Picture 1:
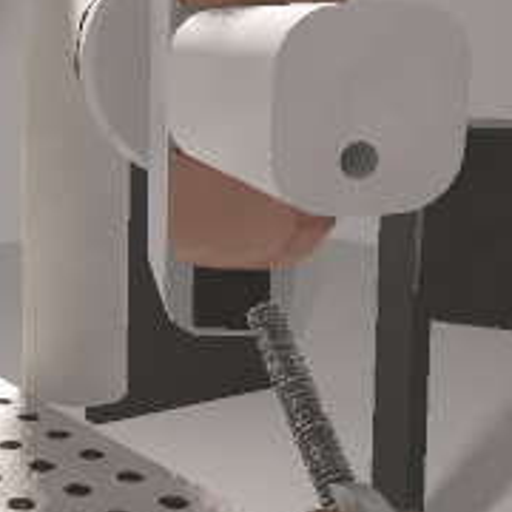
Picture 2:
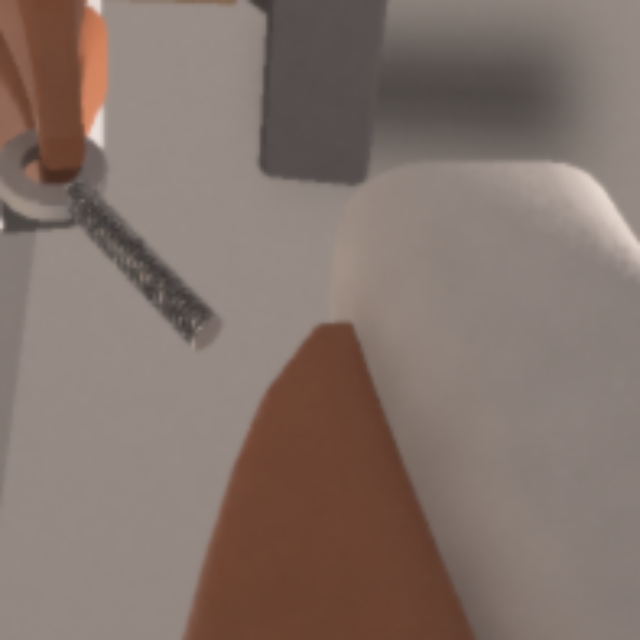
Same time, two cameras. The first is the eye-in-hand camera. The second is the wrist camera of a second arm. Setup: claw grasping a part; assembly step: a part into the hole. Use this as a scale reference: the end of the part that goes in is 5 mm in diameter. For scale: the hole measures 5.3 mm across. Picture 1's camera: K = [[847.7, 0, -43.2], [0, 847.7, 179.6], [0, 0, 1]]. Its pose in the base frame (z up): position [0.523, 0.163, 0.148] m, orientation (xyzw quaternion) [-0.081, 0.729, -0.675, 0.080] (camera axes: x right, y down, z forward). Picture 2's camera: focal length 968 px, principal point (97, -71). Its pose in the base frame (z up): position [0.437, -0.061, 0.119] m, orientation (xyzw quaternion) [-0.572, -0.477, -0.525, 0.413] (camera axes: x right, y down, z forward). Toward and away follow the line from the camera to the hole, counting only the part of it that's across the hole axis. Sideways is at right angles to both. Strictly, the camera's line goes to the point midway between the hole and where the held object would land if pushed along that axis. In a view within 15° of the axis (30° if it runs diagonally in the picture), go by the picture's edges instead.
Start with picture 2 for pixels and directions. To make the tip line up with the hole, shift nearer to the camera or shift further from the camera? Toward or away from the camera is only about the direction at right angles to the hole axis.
Nearer
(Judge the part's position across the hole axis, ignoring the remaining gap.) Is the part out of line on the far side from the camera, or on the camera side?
On the far side from the camera, 7 mm.
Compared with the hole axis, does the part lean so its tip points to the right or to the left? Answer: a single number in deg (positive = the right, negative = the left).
34.3
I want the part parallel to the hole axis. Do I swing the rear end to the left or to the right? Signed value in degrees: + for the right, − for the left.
34.3
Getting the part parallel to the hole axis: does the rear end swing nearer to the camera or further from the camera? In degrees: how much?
Further, 14.0 degrees
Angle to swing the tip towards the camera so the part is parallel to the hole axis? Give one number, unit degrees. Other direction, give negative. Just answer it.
14.0
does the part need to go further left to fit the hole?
no
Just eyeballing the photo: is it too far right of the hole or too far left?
It's too far left.
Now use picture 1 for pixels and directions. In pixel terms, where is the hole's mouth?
(359, 160)
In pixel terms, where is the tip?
(263, 312)
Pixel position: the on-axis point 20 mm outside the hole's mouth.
(450, 189)
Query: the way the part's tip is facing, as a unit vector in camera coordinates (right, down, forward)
[-0.10, -0.73, 0.67]
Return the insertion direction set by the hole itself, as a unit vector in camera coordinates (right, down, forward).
[-0.05, -0.18, 0.98]
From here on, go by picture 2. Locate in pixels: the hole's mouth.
(401, 264)
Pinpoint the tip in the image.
(208, 334)
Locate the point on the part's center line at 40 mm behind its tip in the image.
(23, 141)
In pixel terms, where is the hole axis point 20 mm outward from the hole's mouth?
(358, 144)
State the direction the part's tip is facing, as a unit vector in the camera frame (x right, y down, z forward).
[0.60, 0.42, -0.69]
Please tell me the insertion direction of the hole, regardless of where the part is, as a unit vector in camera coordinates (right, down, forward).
[0.00, 0.46, -0.89]
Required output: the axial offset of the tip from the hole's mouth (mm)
1 mm
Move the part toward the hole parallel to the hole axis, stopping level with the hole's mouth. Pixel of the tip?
(209, 345)
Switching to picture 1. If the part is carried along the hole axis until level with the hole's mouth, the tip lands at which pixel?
(259, 308)
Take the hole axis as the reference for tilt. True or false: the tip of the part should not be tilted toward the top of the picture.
True
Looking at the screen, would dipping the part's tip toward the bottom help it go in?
Yes
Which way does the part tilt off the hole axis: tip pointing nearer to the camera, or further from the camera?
Nearer
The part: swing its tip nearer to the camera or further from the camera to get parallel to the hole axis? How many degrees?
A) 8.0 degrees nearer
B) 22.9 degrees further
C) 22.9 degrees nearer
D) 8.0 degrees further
B
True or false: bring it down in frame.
False
